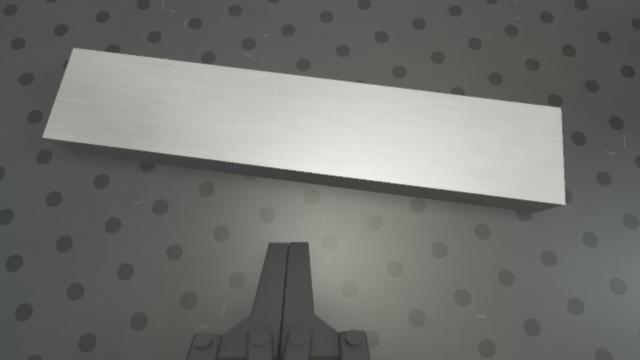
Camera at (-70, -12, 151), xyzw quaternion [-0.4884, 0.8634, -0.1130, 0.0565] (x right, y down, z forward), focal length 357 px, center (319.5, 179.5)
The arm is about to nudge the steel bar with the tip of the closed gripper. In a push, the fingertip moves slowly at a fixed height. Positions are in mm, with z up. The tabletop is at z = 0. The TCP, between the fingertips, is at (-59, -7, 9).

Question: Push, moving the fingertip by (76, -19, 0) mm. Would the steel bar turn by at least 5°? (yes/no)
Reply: yes

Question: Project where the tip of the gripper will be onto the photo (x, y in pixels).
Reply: (241, 81)

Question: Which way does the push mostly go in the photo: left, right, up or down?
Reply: up
